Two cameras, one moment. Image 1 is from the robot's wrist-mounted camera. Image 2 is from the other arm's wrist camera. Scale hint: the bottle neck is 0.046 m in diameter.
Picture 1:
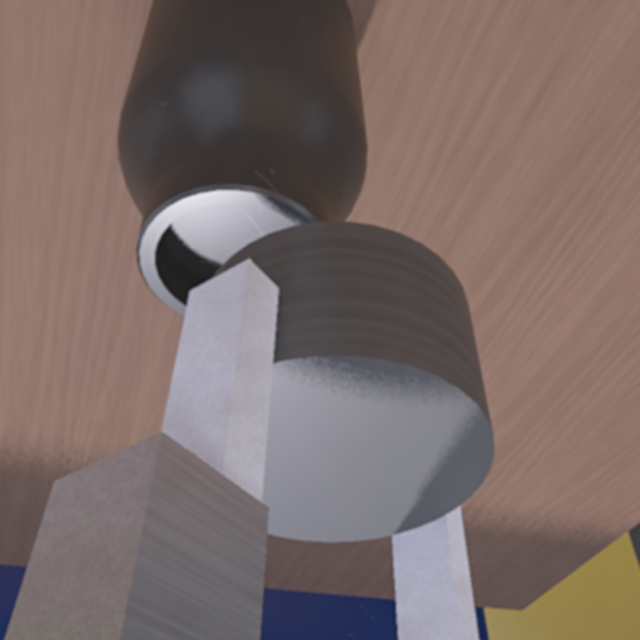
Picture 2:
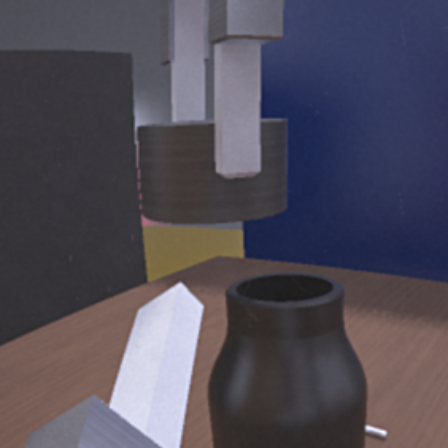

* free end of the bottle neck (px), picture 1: (237, 266)
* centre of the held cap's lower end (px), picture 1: (336, 328)
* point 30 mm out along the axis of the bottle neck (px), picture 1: (230, 366)
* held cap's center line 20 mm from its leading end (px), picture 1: (336, 409)
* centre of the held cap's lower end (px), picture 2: (214, 208)
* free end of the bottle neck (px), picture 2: (284, 287)
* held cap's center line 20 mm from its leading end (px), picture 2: (212, 152)
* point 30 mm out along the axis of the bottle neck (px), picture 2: (282, 210)
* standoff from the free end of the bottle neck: 33.0 mm
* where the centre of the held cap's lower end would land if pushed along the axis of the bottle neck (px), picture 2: (219, 296)
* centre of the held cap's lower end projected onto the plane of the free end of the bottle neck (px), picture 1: (330, 217)
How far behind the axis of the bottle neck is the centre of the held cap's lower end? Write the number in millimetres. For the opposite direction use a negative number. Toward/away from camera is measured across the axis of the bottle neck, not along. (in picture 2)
-8.4
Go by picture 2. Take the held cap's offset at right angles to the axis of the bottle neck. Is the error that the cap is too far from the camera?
No
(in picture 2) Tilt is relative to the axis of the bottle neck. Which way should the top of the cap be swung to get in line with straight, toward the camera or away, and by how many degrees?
Away from the camera, 3°
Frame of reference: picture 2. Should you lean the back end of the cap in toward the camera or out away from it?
away
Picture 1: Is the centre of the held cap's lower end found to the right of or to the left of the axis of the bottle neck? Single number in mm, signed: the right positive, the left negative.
20.8
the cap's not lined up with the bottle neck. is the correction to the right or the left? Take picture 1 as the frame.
to the left
